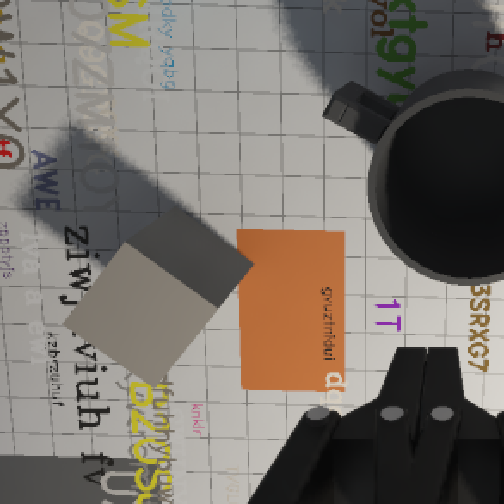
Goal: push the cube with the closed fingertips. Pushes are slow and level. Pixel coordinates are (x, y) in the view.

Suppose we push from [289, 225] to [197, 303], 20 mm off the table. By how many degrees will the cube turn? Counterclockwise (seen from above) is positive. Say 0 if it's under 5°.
-45
